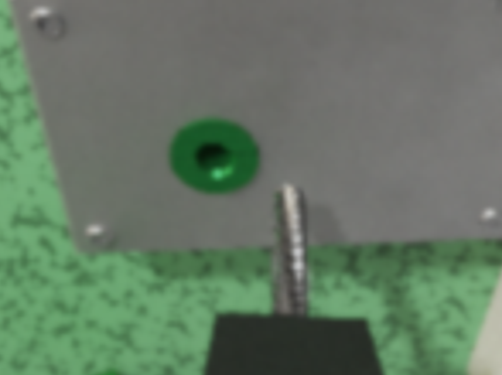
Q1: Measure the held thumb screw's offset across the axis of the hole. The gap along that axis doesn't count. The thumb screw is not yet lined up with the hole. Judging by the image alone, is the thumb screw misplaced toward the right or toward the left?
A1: Toward the right
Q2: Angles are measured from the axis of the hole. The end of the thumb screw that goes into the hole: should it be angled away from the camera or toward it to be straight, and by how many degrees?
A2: Away from the camera, 4°
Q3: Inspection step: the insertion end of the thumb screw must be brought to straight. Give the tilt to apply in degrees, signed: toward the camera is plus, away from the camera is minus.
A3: -4°
